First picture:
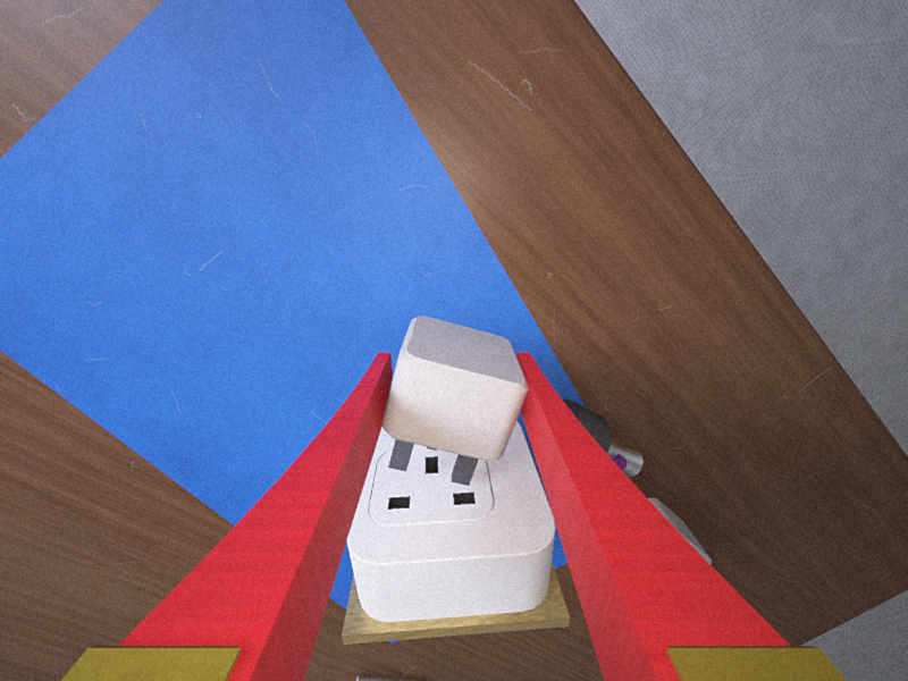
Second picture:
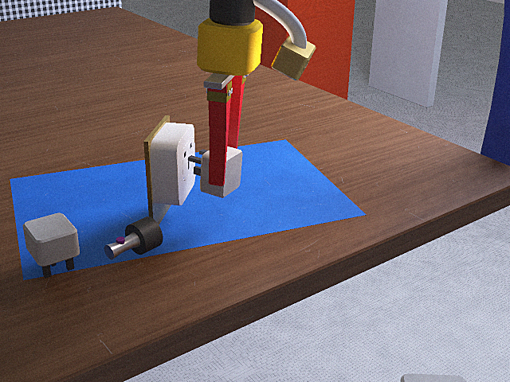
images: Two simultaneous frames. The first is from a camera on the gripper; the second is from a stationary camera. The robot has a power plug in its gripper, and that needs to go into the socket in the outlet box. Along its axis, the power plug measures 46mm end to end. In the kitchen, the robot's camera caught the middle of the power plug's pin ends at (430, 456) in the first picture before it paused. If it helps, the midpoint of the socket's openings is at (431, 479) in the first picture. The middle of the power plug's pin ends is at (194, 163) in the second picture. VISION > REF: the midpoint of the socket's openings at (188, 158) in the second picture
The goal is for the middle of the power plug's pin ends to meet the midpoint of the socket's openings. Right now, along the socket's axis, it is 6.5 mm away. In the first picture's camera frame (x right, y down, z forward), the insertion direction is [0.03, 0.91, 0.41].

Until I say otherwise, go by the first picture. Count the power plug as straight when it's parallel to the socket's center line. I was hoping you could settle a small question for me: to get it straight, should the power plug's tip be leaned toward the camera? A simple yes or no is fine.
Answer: No
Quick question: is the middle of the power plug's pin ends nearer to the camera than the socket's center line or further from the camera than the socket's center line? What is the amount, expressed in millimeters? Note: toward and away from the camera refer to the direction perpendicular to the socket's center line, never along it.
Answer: further, 4.9 mm
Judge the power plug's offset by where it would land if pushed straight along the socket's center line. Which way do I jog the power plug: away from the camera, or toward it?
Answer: toward
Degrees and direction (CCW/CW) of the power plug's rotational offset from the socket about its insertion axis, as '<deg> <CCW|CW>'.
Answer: 3.7 CW
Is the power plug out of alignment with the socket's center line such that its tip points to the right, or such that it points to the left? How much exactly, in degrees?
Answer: left, 17.6°
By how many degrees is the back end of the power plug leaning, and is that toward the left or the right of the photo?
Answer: 17.6°, toward the right.
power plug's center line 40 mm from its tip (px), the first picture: (460, 360)
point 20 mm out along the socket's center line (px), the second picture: (207, 159)
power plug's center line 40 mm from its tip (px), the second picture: (228, 172)
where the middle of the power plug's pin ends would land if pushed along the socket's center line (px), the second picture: (188, 162)
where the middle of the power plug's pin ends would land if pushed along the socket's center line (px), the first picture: (431, 469)
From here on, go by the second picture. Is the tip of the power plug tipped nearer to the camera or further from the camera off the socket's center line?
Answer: further
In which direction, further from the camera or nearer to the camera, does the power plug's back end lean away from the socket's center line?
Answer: nearer
